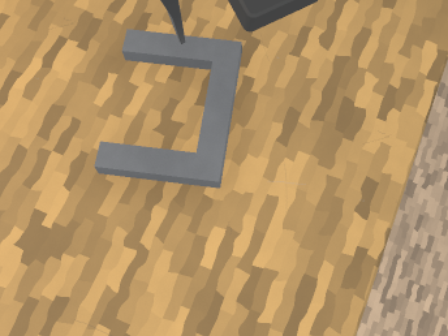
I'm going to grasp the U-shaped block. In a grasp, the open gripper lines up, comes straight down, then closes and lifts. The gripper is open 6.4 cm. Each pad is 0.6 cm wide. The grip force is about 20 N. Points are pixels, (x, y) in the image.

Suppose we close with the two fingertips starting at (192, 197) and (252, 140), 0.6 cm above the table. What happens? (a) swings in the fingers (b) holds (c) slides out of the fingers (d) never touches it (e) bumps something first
c
